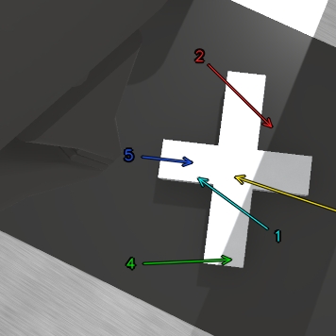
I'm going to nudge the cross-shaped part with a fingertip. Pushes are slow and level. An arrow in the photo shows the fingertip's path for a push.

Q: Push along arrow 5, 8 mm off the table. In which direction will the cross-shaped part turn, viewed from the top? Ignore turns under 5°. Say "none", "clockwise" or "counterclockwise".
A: none
